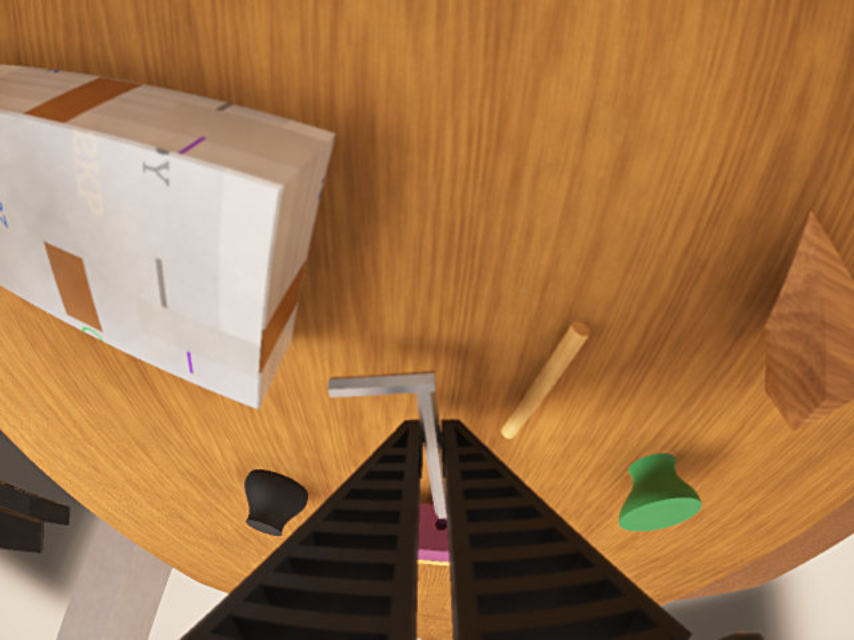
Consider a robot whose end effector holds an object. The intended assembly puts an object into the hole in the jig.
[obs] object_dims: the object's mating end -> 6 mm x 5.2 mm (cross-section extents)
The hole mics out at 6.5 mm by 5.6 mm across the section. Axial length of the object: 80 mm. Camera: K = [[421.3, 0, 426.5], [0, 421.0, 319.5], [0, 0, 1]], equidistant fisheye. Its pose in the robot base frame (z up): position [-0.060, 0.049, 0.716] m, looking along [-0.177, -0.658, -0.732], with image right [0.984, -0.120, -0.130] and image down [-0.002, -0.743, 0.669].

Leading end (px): (442, 513)
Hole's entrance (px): (441, 524)
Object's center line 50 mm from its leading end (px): (432, 440)
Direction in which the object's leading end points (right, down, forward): [0.09, 0.81, 0.58]
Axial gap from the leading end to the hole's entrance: 20.8 mm
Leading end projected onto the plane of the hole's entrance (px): (446, 529)
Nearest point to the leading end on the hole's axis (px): (436, 506)
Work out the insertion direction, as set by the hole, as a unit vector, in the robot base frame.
[0.00, -1.00, 0.00]
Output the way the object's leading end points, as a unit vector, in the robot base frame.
[-0.01, -0.99, 0.11]
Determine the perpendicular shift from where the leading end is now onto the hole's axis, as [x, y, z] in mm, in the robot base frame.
[-2.8, 0.0, -2.7]
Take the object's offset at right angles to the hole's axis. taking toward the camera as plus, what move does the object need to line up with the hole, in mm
-3.4 mm
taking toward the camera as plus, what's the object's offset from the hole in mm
+3.4 mm
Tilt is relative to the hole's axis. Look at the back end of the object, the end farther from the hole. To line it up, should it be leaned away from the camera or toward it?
Toward it
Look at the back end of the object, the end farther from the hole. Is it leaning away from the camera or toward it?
Away
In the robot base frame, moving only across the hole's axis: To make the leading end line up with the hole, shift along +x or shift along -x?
-x
